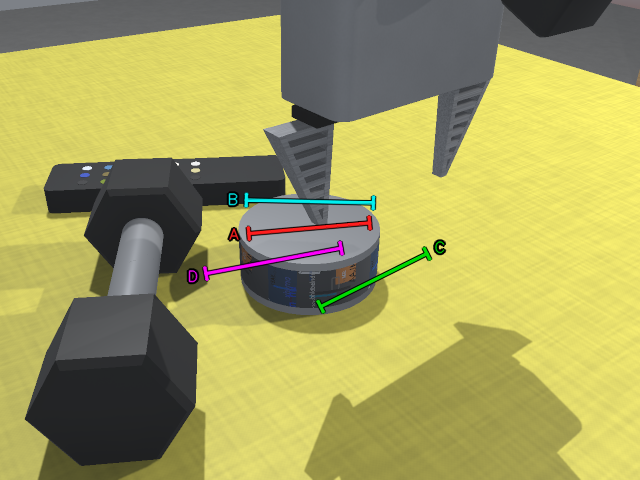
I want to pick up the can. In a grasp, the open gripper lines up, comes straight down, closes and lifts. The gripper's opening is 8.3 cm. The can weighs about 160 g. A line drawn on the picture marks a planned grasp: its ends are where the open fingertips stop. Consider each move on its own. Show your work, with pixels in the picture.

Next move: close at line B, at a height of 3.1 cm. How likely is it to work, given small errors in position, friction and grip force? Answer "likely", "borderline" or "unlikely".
Open fingertips: [246, 200] and [373, 202]
Way in: clear.
The fingers overlap it by 0.4 cm from their tips.
They meet a corner or a slope.
That's too steep for friction to hold.
Answer: unlikely

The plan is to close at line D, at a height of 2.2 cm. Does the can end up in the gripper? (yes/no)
Open fingertips: [205, 273] and [341, 248]
Way in: a finger hits the can at [339, 228].
Answer: no
